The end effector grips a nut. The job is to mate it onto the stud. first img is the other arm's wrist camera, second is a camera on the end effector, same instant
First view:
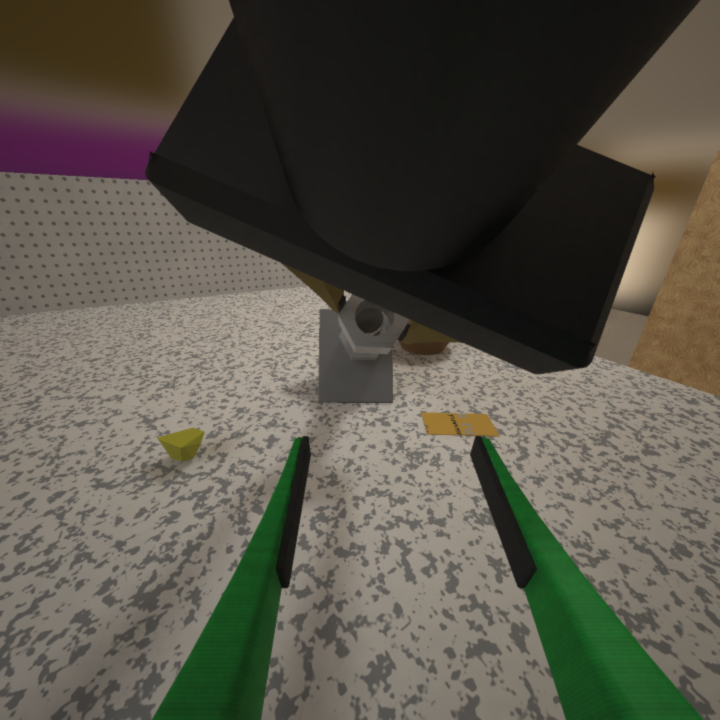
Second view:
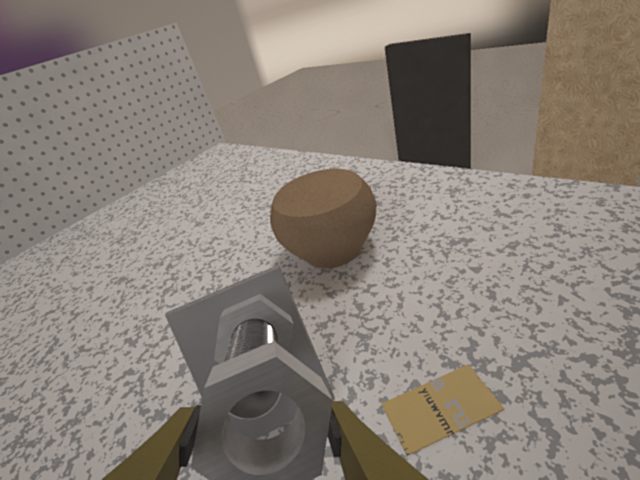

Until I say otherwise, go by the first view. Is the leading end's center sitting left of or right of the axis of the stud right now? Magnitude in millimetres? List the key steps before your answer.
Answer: Leading end at [371, 325], stud at [367, 318]
Gap along the axis ≈ 3.3 mm
Pushed straight on, it lands at [371, 326]
Its miss has a component of 3.7 px right
Scale that way ≈ 1.45 px/mm
Offset = 3.7 / 1.45 = 2.6 mm
Final answer: right, 2.6 mm
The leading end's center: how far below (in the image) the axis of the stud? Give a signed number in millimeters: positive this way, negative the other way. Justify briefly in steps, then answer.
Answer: Leading end at [371, 325], stud at [367, 318]
Gap along the axis ≈ 3.3 mm
Pushed straight on, it lands at [371, 326]
Its miss has a component of 8.5 px down in the image
Scale that way ≈ 1.42 px/mm
Offset = 8.5 / 1.42 = 6.0 mm
Final answer: 6.0
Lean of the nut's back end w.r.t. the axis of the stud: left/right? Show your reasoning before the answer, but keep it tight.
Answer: Leading end at [371, 325]
20 mm back along its center line: [374, 316]
If it were straight, that would be at [373, 317]
The difference has a component of 0.9 px right
At about 1.63 px/mm, that's 0.9 / 1.63 = 0.6 mm
Its back end leans asin(0.6 / 20) = 2° that way, so its leading end points left
Final answer: right
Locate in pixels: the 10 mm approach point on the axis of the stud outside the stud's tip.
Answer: [368, 314]
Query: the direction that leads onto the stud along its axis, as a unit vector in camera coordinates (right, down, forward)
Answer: [-0.03, 0.11, 0.99]
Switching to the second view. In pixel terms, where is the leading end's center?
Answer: [263, 404]
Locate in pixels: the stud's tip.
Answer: [250, 388]
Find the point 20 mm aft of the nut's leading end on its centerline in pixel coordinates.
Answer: [264, 431]
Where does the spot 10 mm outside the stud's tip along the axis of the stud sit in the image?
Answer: [249, 400]
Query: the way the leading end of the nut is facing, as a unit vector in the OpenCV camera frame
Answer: [-0.17, 0.05, 0.98]
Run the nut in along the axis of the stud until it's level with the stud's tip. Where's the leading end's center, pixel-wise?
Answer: [263, 399]
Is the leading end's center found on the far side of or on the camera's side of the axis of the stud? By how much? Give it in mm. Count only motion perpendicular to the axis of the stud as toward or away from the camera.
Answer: far side, 4.3 mm
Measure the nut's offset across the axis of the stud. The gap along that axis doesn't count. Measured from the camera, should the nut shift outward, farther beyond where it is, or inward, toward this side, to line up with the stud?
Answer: Inward
